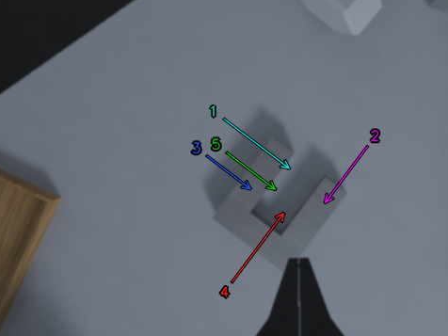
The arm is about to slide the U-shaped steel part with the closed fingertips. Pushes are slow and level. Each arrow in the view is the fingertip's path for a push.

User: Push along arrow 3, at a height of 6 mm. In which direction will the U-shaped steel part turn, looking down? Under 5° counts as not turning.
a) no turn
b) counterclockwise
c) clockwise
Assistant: a
